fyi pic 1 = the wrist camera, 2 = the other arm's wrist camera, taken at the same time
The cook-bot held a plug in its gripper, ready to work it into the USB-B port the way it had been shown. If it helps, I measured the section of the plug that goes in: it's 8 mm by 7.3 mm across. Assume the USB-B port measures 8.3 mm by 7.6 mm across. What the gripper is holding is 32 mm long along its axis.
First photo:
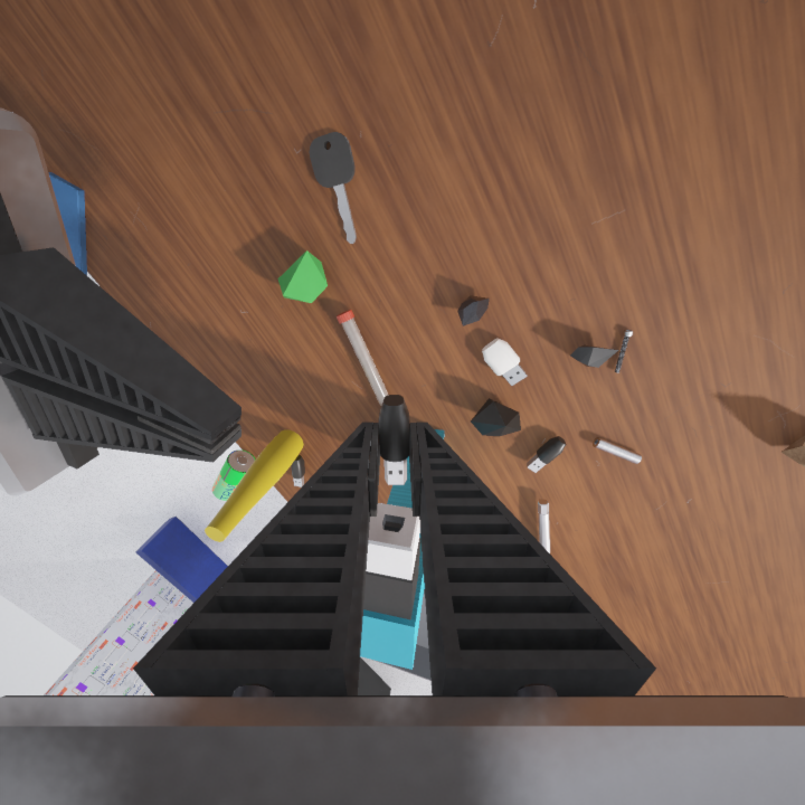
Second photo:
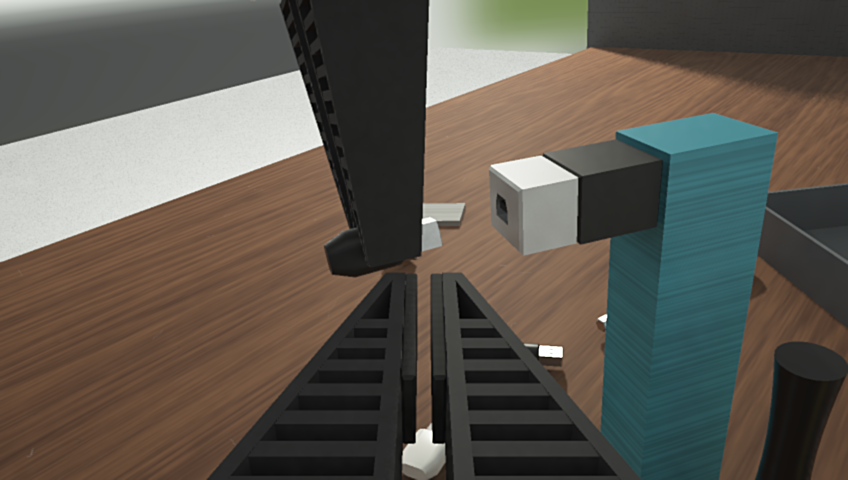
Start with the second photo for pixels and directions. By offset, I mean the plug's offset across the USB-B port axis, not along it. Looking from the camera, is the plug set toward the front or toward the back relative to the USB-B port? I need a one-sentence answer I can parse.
It is set toward the back.

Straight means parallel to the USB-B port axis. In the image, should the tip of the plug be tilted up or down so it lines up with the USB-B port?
down

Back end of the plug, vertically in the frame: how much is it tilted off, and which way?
3°, down

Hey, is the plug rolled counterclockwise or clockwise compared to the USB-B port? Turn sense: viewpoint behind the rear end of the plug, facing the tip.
Counterclockwise
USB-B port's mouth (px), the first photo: (392, 523)
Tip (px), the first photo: (395, 478)
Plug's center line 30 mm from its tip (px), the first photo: (393, 405)
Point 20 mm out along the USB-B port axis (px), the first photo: (392, 484)
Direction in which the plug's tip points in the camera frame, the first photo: [0.02, 0.89, 0.46]
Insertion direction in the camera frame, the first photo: [0.00, 0.87, 0.50]
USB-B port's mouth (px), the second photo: (501, 208)
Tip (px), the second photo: (436, 230)
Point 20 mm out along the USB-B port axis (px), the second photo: (437, 221)
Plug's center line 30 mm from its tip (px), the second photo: (334, 258)
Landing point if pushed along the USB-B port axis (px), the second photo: (501, 216)
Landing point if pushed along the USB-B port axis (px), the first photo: (395, 517)

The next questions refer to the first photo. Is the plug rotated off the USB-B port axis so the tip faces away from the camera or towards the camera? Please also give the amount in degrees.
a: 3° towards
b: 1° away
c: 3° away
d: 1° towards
a

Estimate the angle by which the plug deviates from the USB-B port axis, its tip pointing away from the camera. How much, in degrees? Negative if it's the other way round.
-3

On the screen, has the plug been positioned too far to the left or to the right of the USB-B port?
It has been positioned too far to the right.
